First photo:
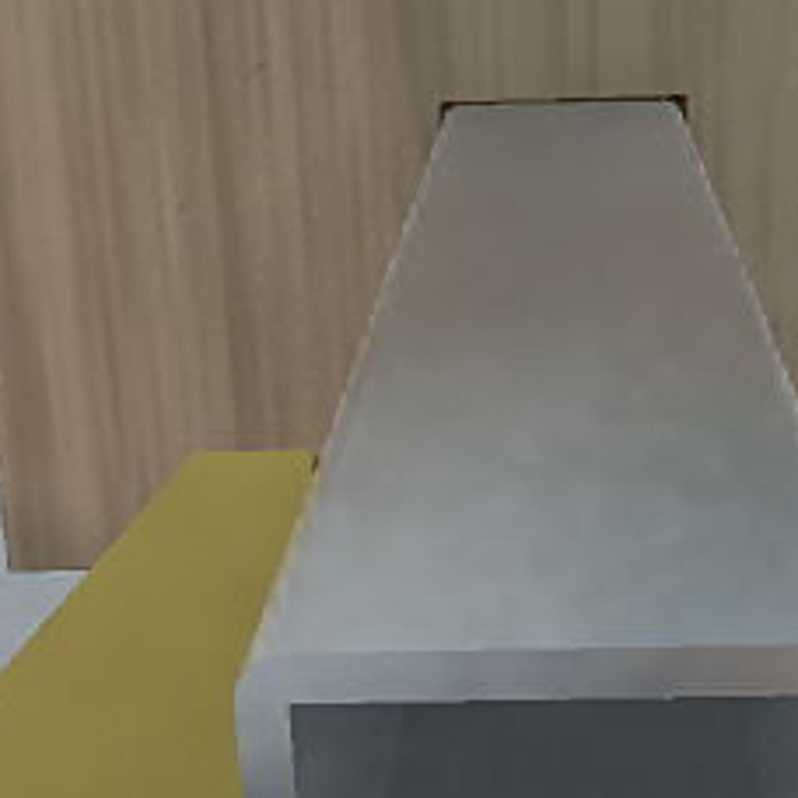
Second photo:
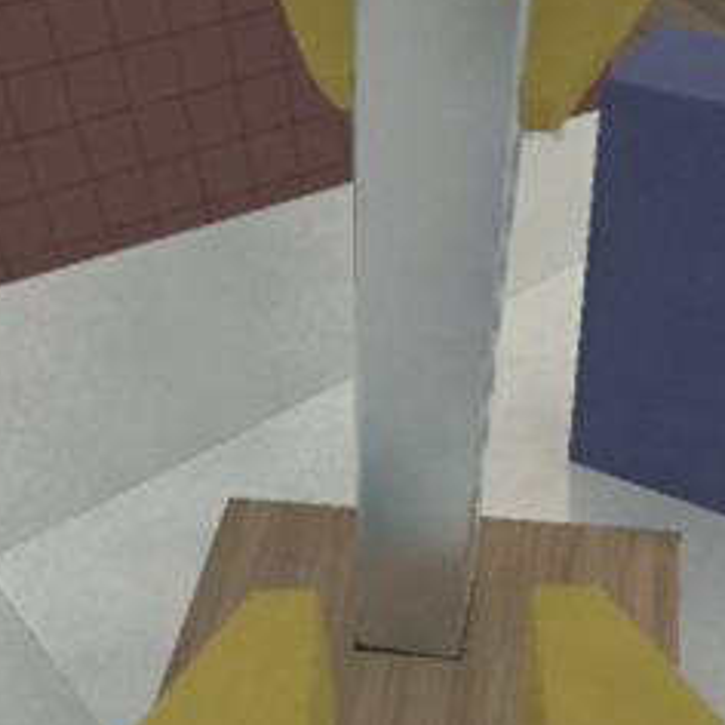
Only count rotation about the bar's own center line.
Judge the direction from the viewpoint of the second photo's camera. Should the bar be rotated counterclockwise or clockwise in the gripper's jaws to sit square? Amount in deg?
0°
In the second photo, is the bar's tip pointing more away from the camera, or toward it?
away
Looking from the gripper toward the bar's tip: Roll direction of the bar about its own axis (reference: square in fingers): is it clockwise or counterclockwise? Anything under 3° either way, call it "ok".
ok
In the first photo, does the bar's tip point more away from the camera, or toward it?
away
